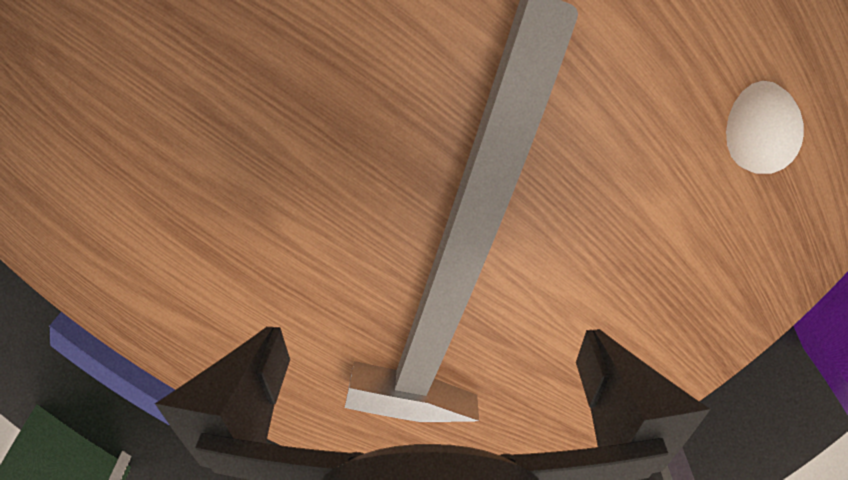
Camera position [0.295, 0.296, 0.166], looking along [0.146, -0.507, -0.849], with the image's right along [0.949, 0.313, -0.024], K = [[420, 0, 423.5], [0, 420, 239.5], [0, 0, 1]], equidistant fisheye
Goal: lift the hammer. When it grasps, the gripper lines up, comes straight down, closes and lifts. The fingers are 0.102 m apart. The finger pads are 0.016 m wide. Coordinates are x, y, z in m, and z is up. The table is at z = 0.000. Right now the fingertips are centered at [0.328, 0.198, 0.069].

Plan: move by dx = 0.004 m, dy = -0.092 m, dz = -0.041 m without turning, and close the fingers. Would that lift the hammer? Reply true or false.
false
